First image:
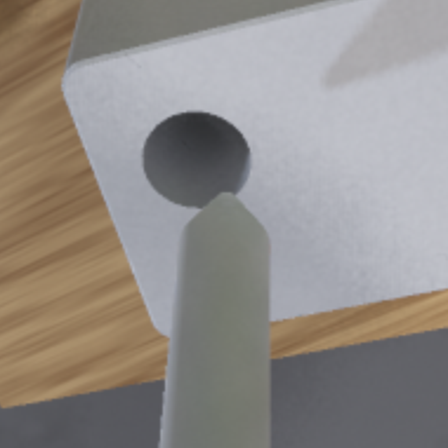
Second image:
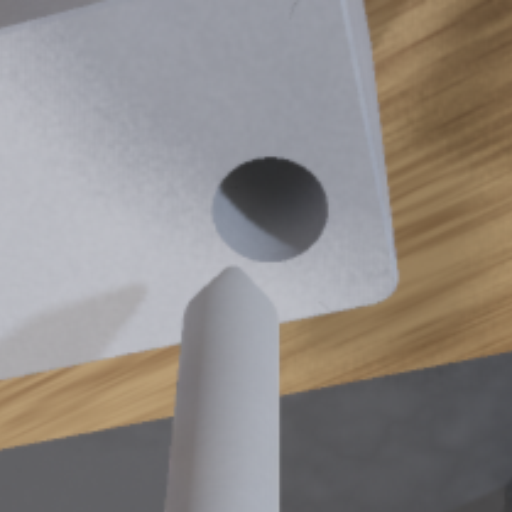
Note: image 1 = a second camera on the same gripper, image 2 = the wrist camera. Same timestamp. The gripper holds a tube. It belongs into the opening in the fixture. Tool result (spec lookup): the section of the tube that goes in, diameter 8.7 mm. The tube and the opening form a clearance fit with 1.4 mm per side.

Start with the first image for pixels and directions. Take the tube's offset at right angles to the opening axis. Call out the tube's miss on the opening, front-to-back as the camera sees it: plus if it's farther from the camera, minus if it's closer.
-1.5 mm
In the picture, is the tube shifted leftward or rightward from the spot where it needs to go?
It's shifted rightward.
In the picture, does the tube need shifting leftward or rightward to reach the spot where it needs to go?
It needs shifting leftward.
